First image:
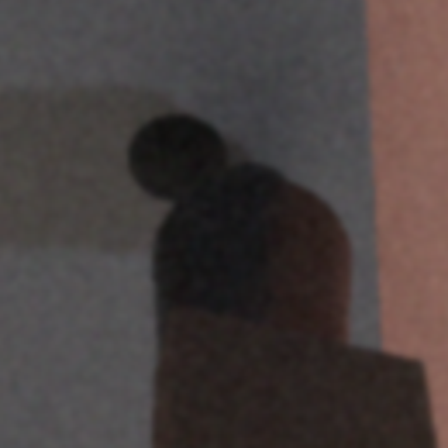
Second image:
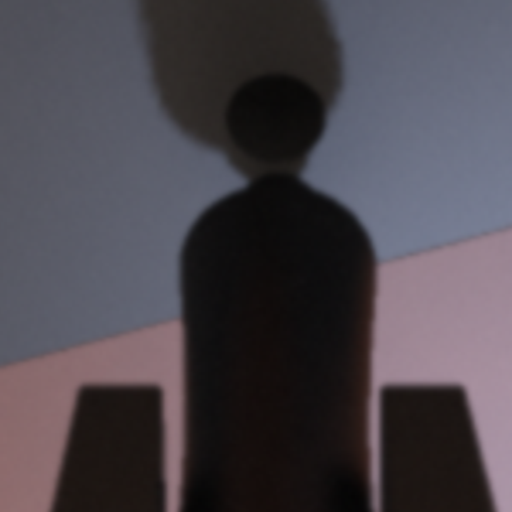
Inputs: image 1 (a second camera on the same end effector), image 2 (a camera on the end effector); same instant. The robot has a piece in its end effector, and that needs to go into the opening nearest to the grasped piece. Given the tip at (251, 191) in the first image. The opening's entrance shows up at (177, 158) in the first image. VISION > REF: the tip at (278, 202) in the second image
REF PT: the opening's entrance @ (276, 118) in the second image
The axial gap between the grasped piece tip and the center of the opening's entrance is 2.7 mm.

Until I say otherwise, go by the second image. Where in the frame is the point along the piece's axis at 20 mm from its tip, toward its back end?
(277, 347)

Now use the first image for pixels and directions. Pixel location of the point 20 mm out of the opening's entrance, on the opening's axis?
(172, 300)

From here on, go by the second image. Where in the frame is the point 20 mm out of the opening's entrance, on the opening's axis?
(278, 255)

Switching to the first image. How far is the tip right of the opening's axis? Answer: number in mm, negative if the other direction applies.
6

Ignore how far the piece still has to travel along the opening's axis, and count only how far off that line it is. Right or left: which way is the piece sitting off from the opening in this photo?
right

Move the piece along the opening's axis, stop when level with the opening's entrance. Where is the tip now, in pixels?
(251, 173)

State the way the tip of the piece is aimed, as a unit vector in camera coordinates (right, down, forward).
[0.05, -0.37, 0.93]

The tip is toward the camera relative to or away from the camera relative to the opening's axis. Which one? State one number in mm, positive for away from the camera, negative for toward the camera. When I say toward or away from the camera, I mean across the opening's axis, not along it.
1

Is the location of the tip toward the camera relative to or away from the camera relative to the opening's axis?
away

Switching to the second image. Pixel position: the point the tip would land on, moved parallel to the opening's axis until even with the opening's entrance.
(278, 184)

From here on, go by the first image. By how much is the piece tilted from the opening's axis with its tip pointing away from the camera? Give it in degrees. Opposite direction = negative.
-1

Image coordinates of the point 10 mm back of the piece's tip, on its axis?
(251, 262)
